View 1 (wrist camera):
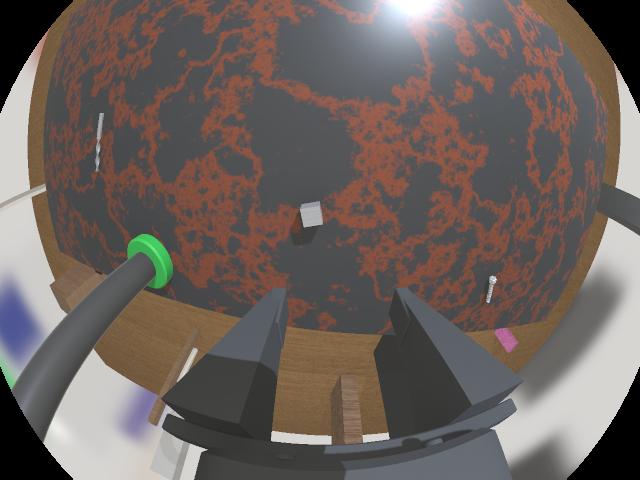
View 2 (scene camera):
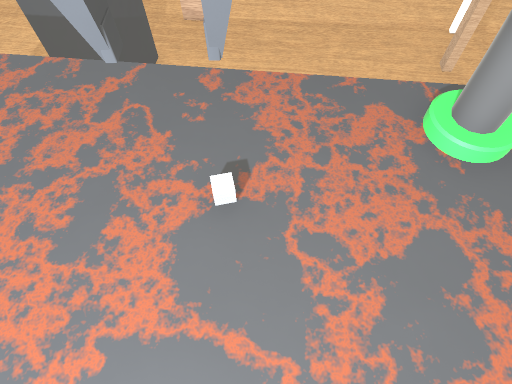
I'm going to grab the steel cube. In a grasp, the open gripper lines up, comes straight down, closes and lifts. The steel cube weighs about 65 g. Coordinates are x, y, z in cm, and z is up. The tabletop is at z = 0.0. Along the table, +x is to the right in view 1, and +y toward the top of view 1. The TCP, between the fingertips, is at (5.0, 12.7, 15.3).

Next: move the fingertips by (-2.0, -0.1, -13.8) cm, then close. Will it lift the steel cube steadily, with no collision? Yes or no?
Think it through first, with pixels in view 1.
Open fingertips: (288, 215) and (335, 215)
Their height above the table: 1.5 cm
Way in: clear.
The fingers overlap it by 0.5 cm from their tips.
Width at the pads: 2.2 cm
Once gripped, the pads press on it head-on.
Weight: about 65 g
Center of mass: (311, 213), 0.0 cm horizontally from the middle of where it's gripped
The pads can hold that.
Answer: Yes
